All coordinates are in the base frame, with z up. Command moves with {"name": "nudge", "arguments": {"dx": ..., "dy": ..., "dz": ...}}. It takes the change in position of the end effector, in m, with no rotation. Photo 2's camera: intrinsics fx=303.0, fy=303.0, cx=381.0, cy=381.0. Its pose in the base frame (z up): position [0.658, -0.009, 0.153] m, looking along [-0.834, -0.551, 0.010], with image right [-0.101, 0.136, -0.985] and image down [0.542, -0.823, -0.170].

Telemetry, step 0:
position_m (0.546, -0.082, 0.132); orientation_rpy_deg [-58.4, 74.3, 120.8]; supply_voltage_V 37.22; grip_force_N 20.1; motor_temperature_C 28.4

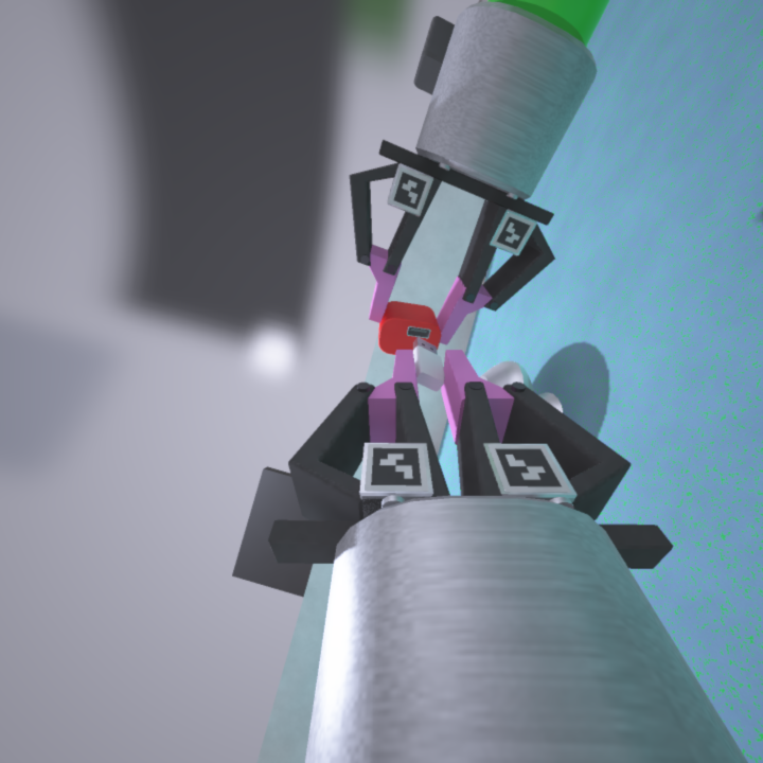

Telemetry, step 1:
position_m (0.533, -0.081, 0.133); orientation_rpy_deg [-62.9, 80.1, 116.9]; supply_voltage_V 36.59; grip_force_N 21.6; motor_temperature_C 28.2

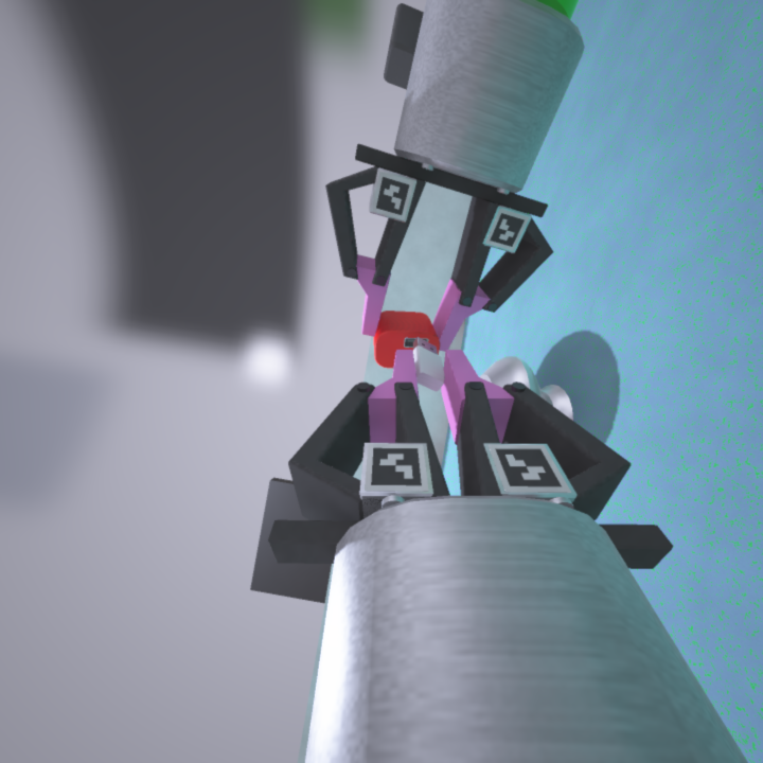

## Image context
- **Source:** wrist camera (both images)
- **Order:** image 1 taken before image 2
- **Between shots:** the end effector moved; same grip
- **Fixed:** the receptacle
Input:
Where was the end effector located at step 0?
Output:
(0.546, -0.082, 0.132)
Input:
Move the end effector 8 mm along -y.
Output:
{"name": "nudge", "arguments": {"dx": 0.000, "dy": -0.008, "dz": 0.000}}
